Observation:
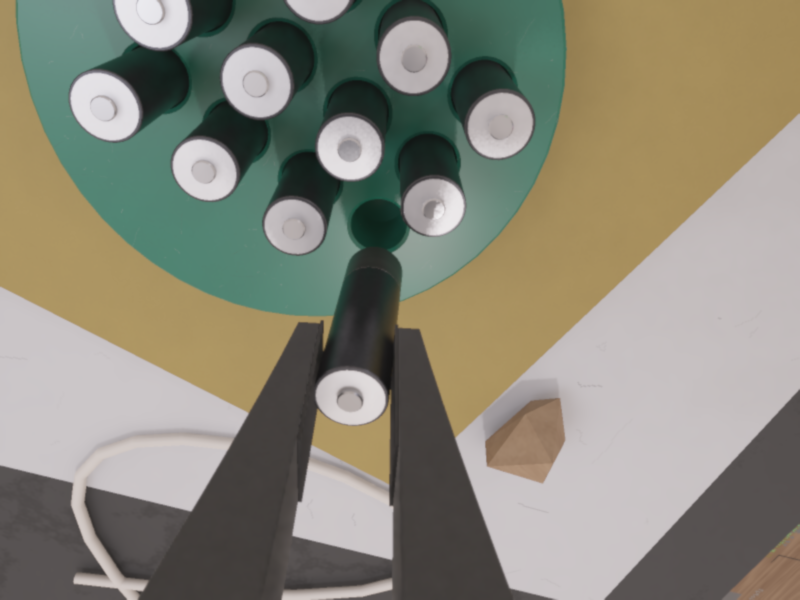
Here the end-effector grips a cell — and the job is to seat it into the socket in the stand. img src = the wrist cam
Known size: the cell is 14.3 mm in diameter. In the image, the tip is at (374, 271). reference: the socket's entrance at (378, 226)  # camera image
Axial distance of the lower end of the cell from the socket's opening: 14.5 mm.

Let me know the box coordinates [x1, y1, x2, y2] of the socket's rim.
[350, 200, 406, 252]
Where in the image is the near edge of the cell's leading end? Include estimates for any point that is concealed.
(376, 246)
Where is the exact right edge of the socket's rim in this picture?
(406, 228)
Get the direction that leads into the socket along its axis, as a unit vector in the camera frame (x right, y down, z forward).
[0.00, -0.52, 0.86]
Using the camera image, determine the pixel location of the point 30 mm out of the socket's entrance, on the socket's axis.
(375, 280)
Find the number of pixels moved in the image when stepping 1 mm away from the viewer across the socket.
3.4
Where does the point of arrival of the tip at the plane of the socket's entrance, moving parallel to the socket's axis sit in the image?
(376, 246)
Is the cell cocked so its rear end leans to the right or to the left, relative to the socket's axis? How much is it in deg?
3.4 degrees left
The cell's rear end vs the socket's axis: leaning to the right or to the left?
Left
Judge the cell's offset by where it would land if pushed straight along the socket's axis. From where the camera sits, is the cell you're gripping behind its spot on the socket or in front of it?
Behind
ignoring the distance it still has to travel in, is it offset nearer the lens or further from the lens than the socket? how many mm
further from the lens, 6 mm
